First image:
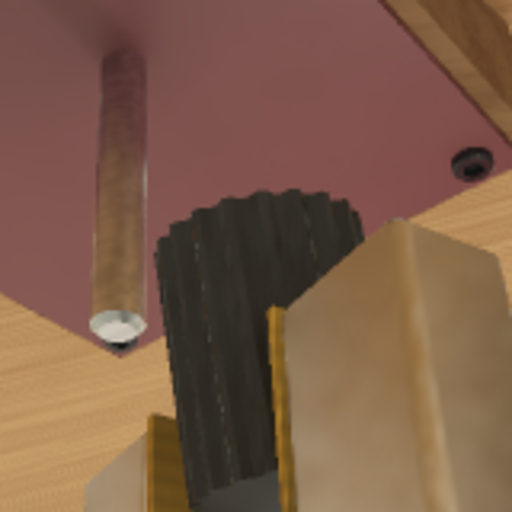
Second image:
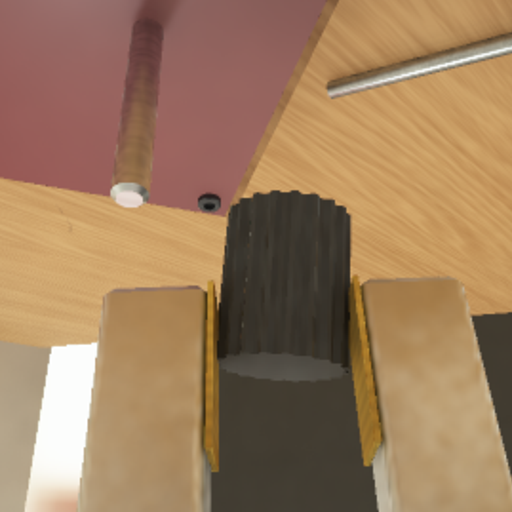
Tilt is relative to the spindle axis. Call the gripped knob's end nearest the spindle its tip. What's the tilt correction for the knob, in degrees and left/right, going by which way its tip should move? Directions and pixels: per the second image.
5° left
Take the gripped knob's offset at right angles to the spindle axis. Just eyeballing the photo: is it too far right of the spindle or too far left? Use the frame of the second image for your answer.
It's too far right.
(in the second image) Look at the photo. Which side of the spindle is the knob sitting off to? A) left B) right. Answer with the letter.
B
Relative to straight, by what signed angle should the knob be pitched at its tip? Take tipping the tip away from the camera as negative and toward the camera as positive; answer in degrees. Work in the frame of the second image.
-12°
